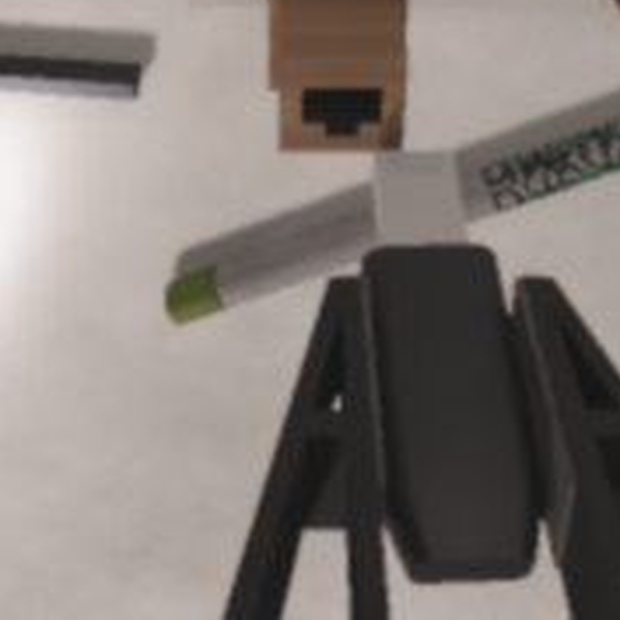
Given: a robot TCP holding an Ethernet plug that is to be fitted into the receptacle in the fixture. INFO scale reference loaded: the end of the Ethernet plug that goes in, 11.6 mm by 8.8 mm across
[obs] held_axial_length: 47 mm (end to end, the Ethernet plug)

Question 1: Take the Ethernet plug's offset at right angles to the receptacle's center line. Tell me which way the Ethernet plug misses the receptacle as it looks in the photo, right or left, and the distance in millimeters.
Right, 9.2 millimeters
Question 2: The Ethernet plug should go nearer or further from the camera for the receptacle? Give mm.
Nearer, 10.5 mm.
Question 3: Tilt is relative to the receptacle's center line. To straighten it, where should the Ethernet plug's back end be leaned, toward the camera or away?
It should be leaned toward the camera.
